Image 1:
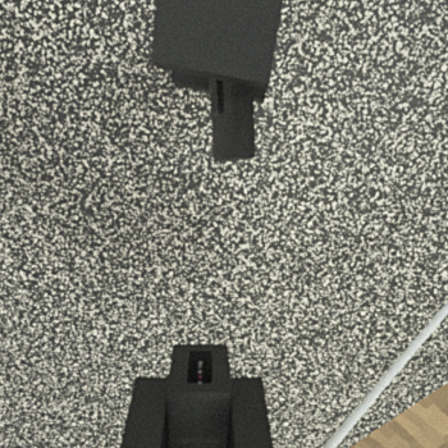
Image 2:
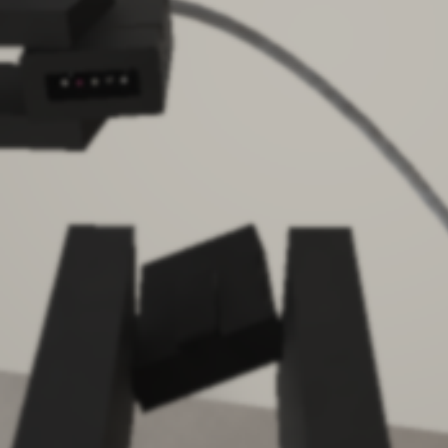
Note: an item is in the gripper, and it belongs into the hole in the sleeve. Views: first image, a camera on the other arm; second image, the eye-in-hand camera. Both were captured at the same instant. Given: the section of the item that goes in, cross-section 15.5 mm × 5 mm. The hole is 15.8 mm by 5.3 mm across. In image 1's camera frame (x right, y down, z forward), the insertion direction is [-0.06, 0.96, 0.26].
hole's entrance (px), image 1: [200, 365]
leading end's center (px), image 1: [233, 160]
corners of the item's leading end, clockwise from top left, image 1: [213, 162], [234, 158], [256, 157], [232, 162]
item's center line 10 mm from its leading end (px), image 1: [231, 114]
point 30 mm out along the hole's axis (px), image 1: [204, 227]
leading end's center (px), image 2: [203, 258]
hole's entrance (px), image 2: [93, 85]
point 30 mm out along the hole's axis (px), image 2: [64, 173]
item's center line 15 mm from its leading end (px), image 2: [207, 325]
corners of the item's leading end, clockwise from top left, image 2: [139, 264], [253, 221], [266, 253], [154, 295]
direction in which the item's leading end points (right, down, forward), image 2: [-0.15, -0.27, 0.95]
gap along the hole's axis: 43.4 mm
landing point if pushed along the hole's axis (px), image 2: [208, 112]
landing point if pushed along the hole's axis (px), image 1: [226, 333]

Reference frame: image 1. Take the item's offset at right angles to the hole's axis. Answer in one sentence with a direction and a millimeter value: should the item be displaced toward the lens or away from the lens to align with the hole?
It should be displaced 19.3 mm toward the lens.

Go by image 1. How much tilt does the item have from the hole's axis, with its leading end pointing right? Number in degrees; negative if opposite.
5

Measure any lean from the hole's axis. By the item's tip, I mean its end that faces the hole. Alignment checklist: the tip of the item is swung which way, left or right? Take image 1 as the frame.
right

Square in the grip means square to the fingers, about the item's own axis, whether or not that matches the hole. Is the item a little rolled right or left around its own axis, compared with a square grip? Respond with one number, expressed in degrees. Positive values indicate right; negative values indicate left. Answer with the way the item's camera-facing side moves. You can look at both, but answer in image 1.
22

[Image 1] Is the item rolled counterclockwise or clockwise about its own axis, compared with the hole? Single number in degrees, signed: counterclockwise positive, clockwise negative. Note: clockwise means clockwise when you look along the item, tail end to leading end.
17
